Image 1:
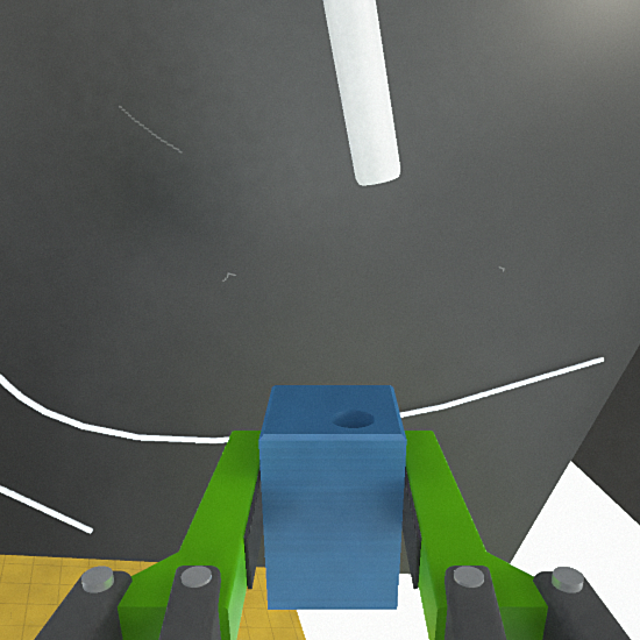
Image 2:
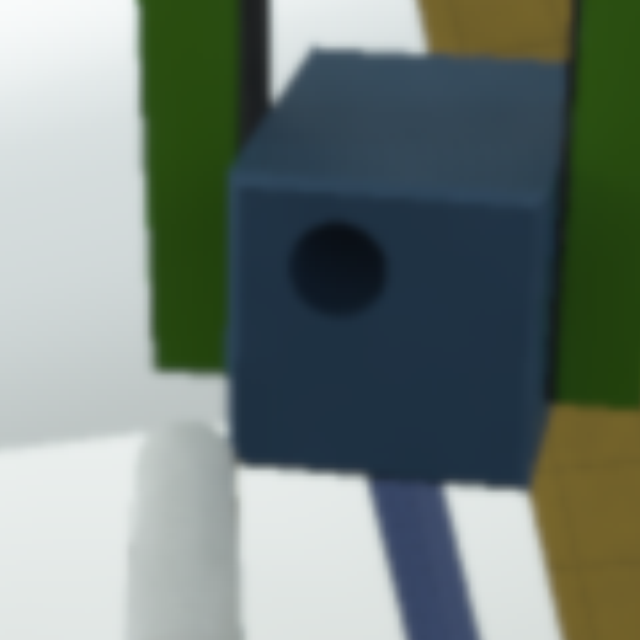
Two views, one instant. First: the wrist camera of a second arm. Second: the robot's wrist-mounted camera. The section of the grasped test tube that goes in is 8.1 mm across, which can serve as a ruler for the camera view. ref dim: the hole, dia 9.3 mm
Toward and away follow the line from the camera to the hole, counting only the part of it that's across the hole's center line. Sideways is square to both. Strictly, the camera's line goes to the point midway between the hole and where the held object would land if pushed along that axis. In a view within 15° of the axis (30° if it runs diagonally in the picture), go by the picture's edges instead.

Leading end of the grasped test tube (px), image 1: [379, 179]
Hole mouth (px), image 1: [352, 418]
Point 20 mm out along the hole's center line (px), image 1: [353, 326]
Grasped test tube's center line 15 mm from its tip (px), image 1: [363, 87]
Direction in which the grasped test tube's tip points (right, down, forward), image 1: [0.21, 0.85, 0.48]
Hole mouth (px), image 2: [337, 269]
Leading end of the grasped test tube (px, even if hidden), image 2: [185, 465]
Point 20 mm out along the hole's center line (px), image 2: [299, 347]
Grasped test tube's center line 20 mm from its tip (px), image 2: [184, 552]
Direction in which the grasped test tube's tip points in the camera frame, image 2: [0.00, -0.40, 0.91]
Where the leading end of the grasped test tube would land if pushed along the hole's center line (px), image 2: [294, 264]
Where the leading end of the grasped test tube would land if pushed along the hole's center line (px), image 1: [372, 419]
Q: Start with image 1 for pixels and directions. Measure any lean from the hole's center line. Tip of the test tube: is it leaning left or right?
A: Right.
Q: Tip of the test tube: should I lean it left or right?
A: Left.
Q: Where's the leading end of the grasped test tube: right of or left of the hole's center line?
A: Right
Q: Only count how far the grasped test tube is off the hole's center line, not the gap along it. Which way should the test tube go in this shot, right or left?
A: It should go left.
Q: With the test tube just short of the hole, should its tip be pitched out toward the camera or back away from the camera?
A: Out toward the camera
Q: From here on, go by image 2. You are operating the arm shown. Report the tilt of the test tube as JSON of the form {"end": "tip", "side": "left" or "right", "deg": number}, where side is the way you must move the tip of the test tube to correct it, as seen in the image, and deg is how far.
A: {"end": "tip", "side": "right", "deg": 8.5}
